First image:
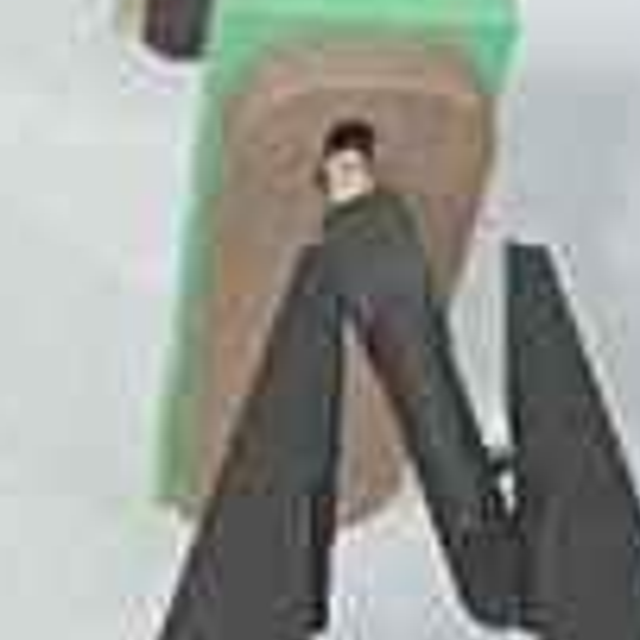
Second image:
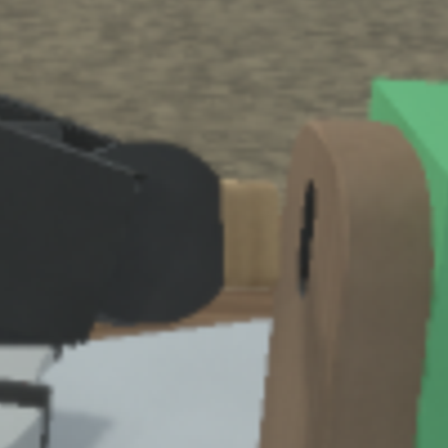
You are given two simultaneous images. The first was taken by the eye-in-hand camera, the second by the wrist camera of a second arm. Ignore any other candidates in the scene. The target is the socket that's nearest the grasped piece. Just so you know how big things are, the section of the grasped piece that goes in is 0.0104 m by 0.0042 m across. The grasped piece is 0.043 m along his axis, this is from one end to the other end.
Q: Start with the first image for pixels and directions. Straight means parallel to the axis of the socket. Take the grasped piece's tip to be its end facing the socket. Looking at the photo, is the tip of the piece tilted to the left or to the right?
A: To the left.
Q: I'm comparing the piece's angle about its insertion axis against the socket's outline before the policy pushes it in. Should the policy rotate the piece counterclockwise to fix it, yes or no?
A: No.
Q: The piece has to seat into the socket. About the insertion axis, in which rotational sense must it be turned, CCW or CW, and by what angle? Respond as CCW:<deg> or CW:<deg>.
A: CW:22.2
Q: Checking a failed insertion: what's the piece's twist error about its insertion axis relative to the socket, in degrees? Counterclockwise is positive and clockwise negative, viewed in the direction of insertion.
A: 22.2°
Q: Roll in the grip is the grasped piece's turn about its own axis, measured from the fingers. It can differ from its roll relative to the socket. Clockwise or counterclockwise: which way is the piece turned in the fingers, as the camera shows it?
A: counterclockwise
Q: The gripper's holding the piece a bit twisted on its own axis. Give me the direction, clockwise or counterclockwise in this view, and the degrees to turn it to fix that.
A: Clockwise, 11.7°
